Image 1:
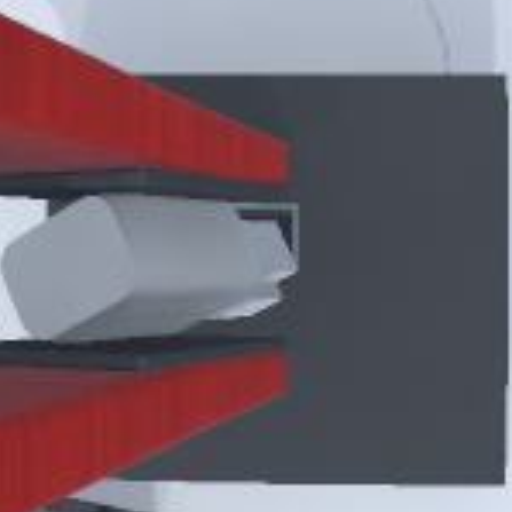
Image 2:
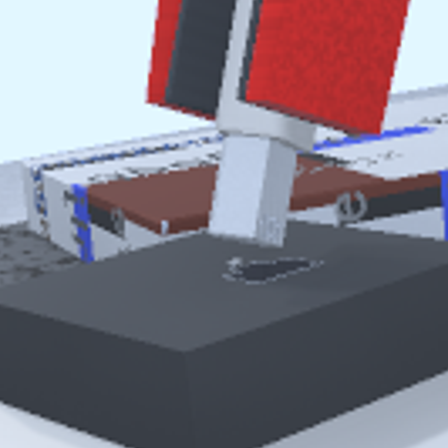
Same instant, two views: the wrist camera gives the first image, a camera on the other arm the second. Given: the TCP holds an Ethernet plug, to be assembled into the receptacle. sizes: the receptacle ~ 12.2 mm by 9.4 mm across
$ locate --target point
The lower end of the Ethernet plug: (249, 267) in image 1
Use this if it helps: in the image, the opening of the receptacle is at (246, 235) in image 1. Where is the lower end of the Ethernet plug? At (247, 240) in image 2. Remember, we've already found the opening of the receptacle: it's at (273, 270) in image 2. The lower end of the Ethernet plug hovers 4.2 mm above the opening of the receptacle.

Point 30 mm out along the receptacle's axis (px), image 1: (230, 218)
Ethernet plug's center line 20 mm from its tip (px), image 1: (174, 267)
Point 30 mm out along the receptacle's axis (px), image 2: (253, 68)
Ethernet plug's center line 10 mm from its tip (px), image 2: (258, 174)
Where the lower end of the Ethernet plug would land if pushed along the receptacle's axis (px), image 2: (250, 268)
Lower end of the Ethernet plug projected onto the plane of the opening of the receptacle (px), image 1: (251, 268)
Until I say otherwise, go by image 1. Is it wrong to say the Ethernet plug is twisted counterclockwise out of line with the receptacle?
No
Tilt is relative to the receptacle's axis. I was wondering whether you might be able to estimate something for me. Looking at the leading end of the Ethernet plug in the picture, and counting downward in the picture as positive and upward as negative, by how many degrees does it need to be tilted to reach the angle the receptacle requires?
+2.1°
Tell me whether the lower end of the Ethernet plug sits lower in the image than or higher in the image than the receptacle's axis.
Lower
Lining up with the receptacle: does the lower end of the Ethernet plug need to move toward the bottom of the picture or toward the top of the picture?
Up
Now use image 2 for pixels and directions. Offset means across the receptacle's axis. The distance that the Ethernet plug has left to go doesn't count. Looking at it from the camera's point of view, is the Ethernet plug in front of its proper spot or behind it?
behind
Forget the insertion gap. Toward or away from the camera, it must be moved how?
Toward the camera
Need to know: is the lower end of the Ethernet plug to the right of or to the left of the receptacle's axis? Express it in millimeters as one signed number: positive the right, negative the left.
-3.3
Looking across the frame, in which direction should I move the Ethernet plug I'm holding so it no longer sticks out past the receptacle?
To the right.
